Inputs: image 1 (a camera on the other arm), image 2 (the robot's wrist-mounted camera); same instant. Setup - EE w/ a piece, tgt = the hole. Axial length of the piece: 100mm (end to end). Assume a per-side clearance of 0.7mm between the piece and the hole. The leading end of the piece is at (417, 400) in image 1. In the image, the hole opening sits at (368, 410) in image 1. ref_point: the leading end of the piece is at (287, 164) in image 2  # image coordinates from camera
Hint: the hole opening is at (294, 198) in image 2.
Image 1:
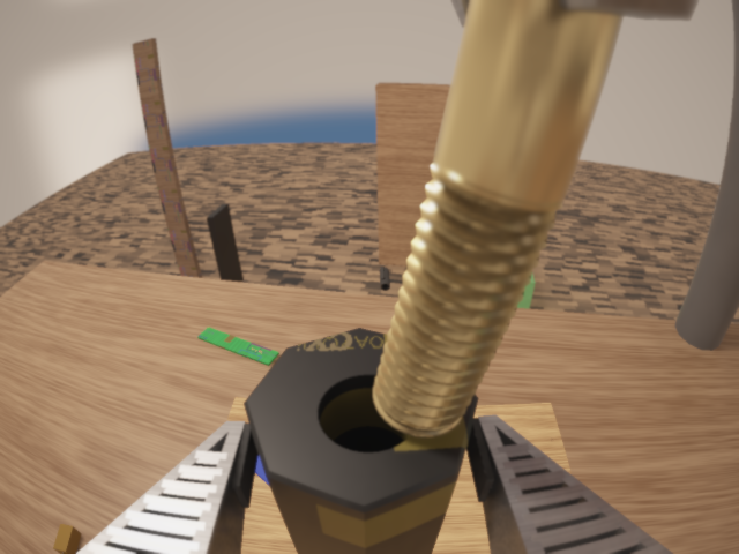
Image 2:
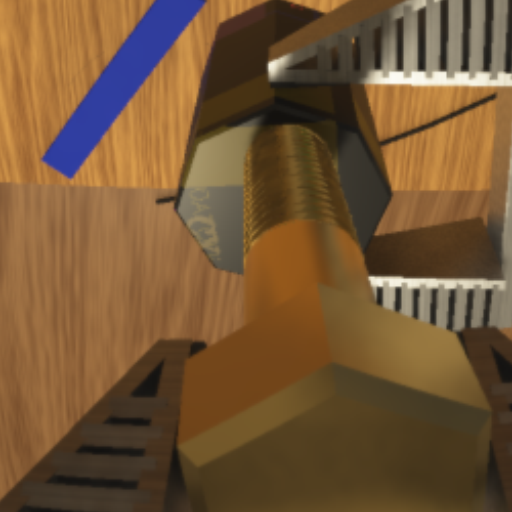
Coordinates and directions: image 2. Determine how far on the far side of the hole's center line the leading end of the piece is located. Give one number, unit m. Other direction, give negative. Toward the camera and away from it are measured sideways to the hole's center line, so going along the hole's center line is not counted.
-0.0103
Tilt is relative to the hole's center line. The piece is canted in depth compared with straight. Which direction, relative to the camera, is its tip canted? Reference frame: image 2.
Away from the camera
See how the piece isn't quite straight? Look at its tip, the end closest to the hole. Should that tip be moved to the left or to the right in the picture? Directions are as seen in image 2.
Right
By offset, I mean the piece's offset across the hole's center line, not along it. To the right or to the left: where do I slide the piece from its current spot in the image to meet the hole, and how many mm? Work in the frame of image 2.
To the right, 1.2 mm
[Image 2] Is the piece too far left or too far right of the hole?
left
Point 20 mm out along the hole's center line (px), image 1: (368, 338)
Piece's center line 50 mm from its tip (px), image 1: (500, 171)
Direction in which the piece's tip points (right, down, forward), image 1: [-0.17, 0.81, 0.57]
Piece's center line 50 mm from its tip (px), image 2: (304, 275)
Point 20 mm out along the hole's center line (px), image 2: (296, 251)
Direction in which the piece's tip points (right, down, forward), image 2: [-0.10, -0.25, 0.96]
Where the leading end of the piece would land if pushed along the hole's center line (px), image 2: (287, 160)
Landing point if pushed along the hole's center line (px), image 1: (417, 405)
